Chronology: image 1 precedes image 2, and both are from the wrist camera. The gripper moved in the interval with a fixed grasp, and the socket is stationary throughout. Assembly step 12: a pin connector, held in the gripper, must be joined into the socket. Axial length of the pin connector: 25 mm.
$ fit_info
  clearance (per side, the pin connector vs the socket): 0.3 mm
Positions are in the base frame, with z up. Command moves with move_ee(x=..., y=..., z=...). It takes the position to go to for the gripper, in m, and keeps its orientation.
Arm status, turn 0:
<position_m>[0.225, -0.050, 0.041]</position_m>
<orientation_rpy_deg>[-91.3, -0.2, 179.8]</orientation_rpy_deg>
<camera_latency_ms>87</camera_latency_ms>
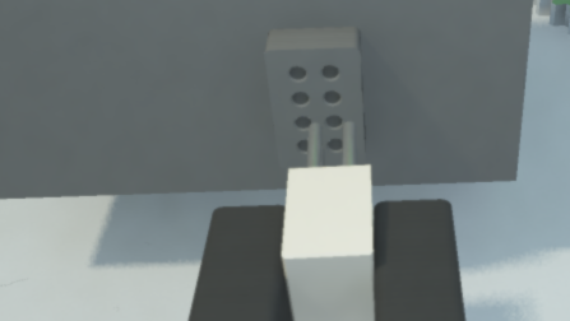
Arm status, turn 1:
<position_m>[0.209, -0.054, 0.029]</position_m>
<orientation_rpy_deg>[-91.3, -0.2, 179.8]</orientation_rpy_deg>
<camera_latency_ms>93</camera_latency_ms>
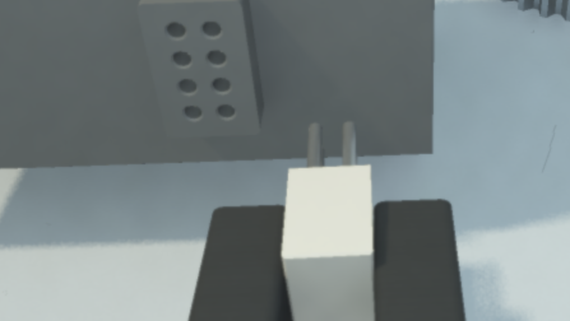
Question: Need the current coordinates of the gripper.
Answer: [0.209, -0.054, 0.029]
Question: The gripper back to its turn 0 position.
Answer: move_ee(x=0.225, y=-0.050, z=0.041)
